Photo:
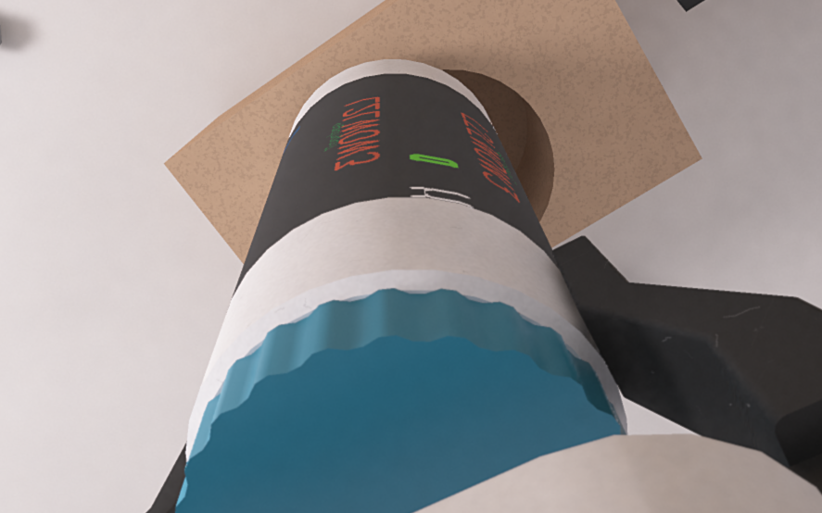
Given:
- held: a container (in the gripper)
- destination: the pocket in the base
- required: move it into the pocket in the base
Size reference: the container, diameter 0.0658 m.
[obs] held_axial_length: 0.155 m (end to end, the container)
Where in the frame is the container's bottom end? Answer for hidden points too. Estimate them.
(393, 163)
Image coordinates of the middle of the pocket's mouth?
(448, 176)
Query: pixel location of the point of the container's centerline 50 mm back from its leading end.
(396, 226)
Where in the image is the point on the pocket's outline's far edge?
(450, 273)
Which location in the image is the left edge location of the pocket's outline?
(343, 179)
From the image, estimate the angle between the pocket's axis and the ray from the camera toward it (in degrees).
15.8 deg
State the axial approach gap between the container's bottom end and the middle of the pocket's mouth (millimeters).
4.4 mm
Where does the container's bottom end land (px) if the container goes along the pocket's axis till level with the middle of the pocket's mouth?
(393, 160)
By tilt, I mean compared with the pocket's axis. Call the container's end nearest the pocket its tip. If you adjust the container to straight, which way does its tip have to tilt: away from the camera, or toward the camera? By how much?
Away from the camera, 4.0 degrees
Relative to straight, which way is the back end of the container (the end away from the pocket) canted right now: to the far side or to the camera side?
Far side
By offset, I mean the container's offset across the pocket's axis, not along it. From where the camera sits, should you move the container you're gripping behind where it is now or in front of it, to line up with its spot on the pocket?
Behind
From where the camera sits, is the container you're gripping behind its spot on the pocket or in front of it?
In front
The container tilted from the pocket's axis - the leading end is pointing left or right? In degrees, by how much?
left, 2.2 deg
